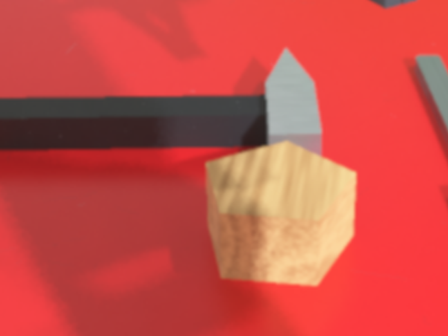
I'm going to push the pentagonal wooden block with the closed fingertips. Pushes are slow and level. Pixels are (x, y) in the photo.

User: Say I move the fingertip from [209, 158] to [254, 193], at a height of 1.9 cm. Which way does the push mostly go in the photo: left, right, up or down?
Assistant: right

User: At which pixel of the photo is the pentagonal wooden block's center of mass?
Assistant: [277, 212]

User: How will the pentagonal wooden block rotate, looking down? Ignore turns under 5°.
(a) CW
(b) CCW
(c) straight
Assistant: c
